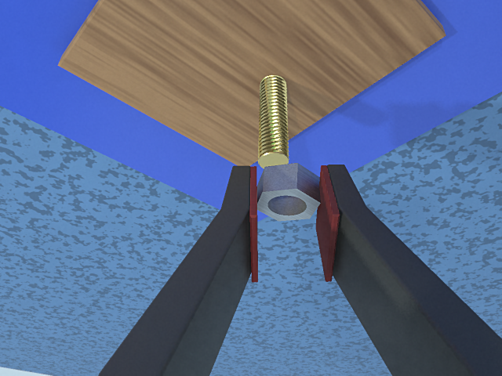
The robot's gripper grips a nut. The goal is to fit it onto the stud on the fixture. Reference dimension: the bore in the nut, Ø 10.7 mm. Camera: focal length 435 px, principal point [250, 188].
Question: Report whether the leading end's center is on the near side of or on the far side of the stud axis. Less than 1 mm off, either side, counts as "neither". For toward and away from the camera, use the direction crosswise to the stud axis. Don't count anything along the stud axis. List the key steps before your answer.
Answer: Leading end at [288, 180], stud at [273, 162]
Gap along the axis ≈ 12.5 mm
Pushed straight on, it lands at [287, 146]
Its miss has a component of 15.3 px to the near side
Scale that way ≈ 2.05 px/mm
Offset = 15.3 / 2.05 = 7.5 mm
So: near side

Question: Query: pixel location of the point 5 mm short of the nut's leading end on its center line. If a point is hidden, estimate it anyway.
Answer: [287, 195]

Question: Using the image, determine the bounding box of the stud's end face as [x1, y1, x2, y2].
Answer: [258, 152, 288, 171]

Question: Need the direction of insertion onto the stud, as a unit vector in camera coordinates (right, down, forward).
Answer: [0.03, -0.82, 0.57]

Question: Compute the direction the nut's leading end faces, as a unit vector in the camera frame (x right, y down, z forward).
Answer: [0.09, -0.84, 0.54]

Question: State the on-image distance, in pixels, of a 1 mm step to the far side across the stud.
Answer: 2.0

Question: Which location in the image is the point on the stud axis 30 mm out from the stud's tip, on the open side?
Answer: [273, 247]

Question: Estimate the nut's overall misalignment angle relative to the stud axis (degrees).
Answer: 4°

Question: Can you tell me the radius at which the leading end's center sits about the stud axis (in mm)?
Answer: 8.7 mm
